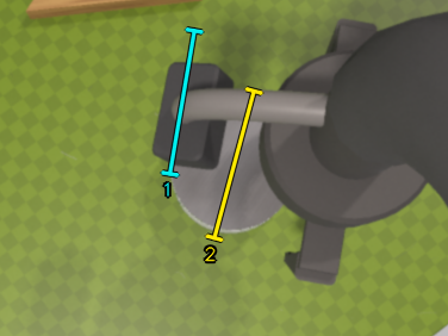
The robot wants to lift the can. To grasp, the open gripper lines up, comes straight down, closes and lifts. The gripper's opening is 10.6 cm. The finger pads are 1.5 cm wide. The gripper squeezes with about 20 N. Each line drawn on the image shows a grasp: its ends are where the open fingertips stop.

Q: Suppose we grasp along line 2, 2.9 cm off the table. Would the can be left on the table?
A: No.
